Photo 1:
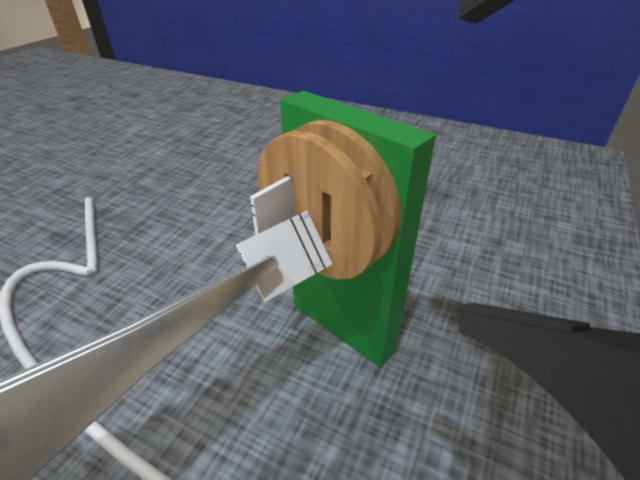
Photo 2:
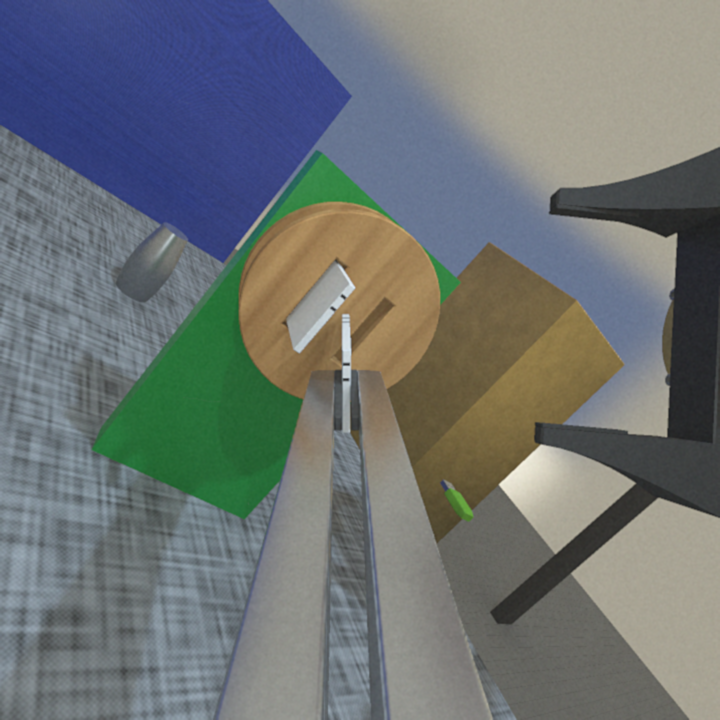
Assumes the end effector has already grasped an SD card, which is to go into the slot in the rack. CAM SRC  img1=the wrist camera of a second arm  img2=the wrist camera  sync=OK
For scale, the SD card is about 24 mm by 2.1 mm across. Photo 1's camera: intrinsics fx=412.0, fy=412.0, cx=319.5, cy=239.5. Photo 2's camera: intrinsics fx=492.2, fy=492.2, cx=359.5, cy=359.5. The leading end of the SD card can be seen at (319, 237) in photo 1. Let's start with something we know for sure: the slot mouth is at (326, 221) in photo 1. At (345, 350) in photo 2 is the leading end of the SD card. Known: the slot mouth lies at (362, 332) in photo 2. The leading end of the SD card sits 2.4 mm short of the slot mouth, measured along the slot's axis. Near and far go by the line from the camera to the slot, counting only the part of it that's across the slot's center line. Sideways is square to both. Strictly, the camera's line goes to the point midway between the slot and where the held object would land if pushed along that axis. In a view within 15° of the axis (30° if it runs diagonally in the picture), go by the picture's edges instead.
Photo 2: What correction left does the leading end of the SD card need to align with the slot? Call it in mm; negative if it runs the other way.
-7.5
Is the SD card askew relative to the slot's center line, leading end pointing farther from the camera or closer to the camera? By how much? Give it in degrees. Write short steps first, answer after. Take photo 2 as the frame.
Leading end at (345, 350)
30 mm back along its center line: (346, 389)
If it were straight, that would be at (366, 397)
The difference has a component of 14.9 px closer to the camera
At about 3.15 px/mm, that's 14.9 / 3.15 = 4.7 mm
Its tail end leans asin(4.7 / 30) = 9° that way, so its leading end points farther from the camera
Answer: Farther, 9°
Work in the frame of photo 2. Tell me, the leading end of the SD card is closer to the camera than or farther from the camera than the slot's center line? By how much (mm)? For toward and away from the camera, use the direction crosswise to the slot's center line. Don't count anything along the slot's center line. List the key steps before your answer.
Photo 2: leading end at (345, 350), slot at (362, 332)
Photo 1: leading end at (319, 237), slot at (326, 221)
Let g be the gap along the axis, d the offset away from photo 2's camera, and s the offset to the right in photo 2
s ≈ -7.5 mm
In photo 2 it looks 2.1 mm out along the axis: 0.45 g + 0.89 d + 0.05 s = 2.1
In photo 1 it looks 5.9 mm out along the axis: 0.8 g - 0.17 d - 0.57 s = 5.9
Solving: g = 2.4 mm, d = 1.6 mm
Answer: Farther, 1.6 mm
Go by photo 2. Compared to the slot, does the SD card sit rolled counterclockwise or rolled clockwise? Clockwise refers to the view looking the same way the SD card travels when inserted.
Counterclockwise
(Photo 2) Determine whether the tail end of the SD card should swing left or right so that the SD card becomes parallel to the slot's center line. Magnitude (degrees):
Right, 7°
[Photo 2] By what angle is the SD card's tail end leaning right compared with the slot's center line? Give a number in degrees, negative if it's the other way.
-7
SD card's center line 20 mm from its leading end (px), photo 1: (277, 259)
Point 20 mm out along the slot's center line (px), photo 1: (290, 246)
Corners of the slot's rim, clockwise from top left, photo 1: (321, 191), (330, 196), (329, 249), (321, 244)
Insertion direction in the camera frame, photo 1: [0.67, -0.48, 0.57]
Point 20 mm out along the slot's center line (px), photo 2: (378, 360)
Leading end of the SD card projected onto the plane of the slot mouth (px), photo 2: (344, 347)
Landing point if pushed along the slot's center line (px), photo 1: (322, 234)
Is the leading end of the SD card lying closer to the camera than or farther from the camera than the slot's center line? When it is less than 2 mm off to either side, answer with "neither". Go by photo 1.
Farther
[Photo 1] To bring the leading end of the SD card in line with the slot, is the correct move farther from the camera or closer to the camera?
Closer
